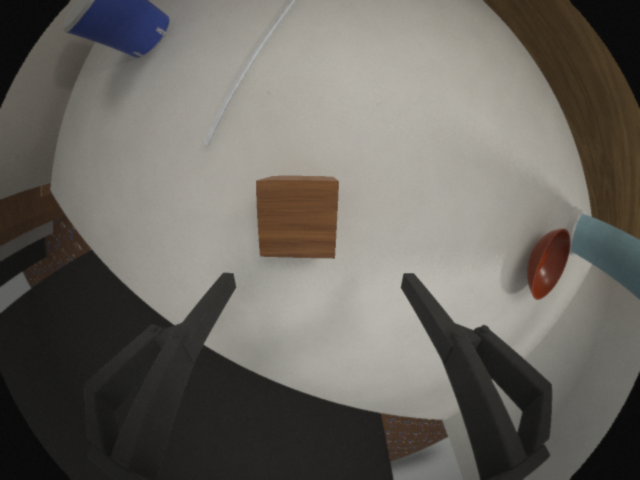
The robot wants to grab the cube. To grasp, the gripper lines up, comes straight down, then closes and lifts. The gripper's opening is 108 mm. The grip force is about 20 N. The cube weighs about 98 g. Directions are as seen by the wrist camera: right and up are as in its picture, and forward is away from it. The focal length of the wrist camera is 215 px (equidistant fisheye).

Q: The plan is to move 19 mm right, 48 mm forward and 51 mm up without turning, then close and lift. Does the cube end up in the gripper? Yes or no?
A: No

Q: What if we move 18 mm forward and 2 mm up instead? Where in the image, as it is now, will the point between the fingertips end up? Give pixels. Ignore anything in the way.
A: (319, 274)

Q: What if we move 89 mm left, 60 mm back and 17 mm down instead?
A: (135, 328)

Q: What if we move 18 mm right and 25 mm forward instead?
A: (343, 276)

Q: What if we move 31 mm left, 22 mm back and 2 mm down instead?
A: (259, 293)
